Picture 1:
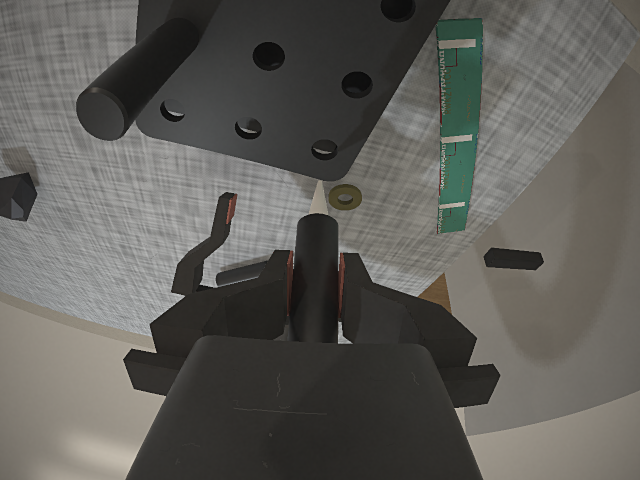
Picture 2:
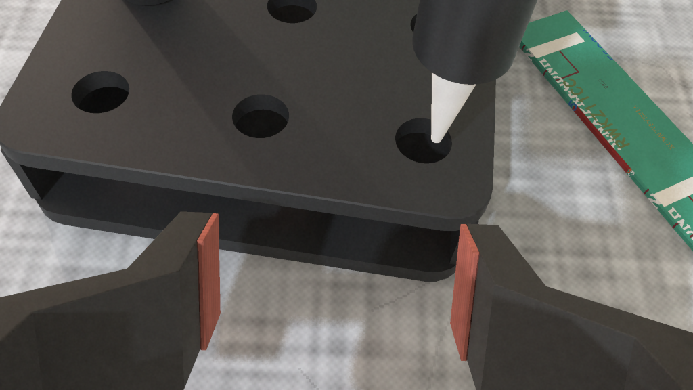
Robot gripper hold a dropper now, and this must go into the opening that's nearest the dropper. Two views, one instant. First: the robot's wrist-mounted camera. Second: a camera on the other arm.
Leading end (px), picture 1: (319, 181)
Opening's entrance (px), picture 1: (324, 150)
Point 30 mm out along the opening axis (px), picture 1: (323, 189)
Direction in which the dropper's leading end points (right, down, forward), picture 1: [0.03, -0.82, 0.57]
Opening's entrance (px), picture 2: (423, 140)
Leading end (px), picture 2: (436, 138)
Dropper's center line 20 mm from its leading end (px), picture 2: (453, 79)
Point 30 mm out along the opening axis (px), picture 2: (445, 54)
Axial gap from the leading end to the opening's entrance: 14.1 mm
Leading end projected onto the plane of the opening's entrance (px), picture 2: (426, 174)
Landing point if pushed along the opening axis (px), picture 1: (320, 164)
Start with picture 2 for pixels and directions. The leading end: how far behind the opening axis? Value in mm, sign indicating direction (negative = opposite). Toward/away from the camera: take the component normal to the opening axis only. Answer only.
-10.1
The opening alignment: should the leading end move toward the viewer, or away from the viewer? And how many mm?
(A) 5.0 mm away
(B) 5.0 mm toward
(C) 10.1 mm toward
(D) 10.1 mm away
D
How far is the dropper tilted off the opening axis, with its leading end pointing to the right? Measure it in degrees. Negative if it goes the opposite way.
0
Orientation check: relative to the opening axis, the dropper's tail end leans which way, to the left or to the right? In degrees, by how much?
0°
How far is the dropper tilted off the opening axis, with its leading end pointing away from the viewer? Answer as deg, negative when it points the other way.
1
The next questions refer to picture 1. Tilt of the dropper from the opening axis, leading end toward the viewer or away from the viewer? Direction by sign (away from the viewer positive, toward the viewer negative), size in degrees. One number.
-1
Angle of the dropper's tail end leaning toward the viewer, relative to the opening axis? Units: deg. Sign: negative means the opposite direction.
-1
